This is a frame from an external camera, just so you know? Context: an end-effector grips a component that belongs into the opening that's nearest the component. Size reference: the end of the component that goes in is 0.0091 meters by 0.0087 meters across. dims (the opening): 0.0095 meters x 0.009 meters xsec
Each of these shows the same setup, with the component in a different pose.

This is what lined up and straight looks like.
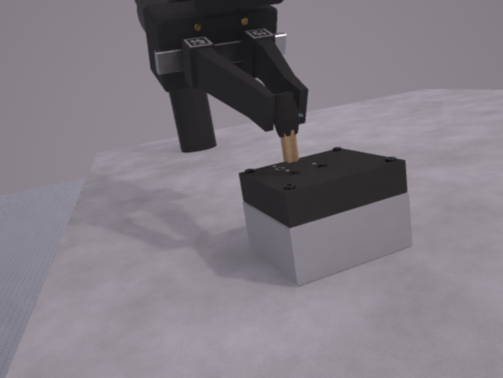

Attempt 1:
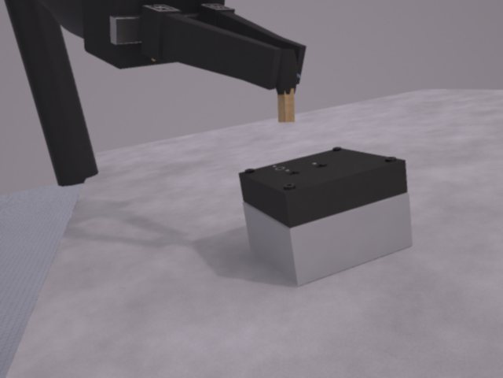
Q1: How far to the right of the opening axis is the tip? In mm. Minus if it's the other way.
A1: +0.2
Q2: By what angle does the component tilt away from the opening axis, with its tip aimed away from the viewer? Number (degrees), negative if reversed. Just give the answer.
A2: -3

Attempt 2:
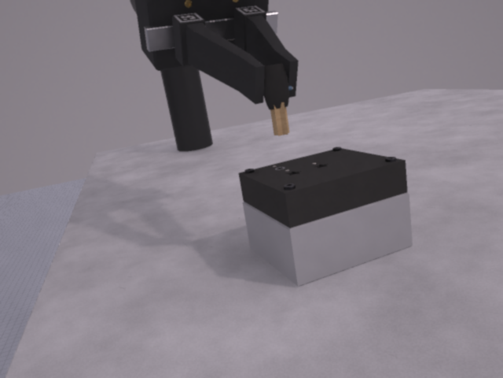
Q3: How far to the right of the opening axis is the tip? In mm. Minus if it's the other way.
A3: -3.4
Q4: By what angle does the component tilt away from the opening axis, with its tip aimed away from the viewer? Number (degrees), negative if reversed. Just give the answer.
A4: 0

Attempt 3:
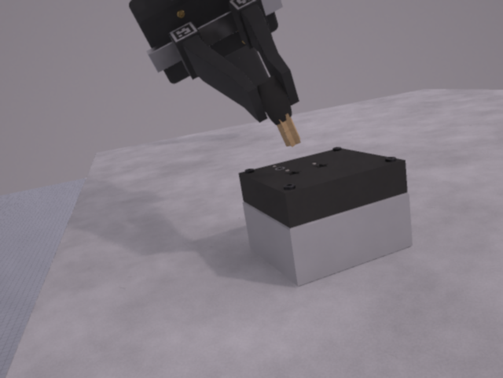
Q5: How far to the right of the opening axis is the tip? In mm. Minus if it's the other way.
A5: +2.7
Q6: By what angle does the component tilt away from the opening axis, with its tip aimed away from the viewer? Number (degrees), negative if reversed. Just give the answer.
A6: +10

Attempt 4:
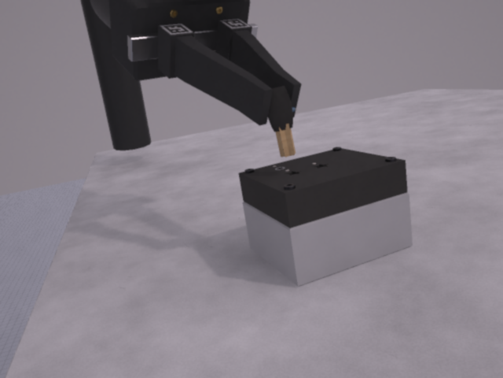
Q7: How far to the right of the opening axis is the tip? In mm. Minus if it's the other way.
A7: -1.4
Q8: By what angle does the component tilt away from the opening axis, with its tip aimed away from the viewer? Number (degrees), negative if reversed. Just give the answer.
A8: -4

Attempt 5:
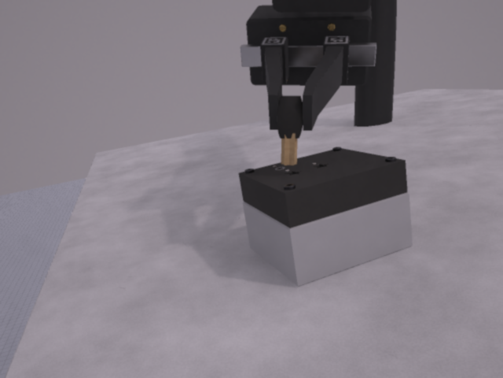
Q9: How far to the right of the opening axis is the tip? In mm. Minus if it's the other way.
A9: -2.0
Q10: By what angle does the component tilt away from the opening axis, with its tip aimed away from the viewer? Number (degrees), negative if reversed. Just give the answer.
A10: -4

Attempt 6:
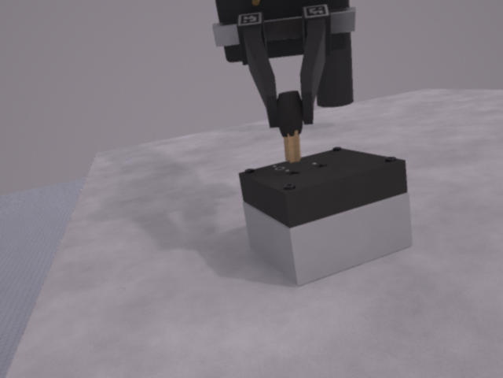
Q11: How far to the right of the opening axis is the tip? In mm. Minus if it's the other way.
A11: +1.1
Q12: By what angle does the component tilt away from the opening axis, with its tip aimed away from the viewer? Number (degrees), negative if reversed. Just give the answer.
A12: +6

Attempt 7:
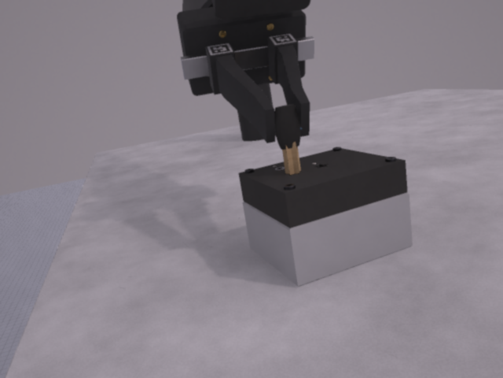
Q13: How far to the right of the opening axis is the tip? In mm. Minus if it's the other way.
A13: +0.1
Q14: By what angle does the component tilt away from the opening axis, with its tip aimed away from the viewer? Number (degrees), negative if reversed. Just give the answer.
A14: 0
